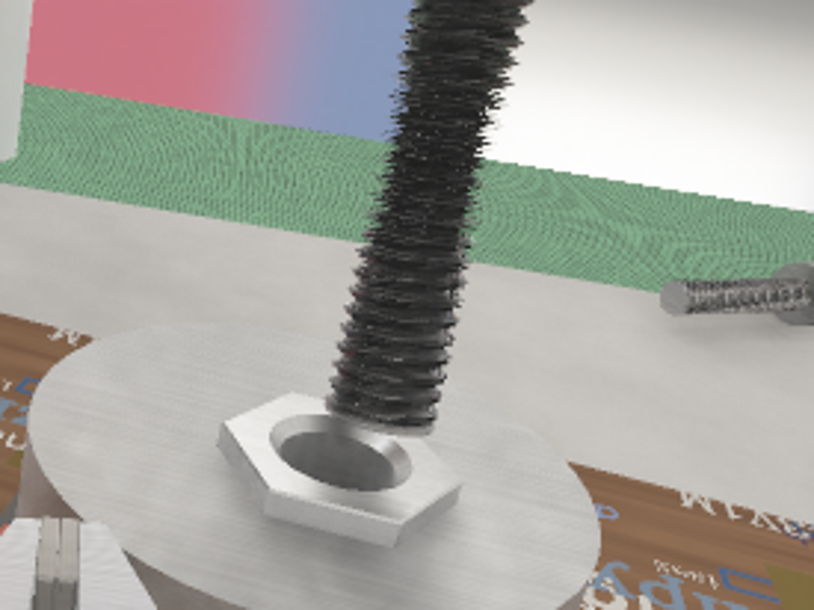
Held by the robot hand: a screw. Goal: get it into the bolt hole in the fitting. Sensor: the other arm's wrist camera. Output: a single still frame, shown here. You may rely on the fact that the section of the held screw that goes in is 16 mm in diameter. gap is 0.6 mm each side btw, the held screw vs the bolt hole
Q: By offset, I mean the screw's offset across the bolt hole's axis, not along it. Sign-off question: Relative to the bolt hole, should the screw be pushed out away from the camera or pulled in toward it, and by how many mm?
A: Out away from the camera, 4.0 mm

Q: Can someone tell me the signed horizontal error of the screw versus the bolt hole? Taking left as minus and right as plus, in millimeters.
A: +4.0 mm

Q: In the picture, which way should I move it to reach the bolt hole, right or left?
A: left

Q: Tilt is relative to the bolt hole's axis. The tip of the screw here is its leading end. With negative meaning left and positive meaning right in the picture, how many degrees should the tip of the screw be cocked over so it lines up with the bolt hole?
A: -2°

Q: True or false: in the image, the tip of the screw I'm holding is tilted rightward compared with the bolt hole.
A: True

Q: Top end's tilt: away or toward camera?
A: away

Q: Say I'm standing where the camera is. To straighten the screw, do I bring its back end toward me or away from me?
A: Toward

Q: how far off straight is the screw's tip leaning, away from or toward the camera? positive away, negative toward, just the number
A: -13°
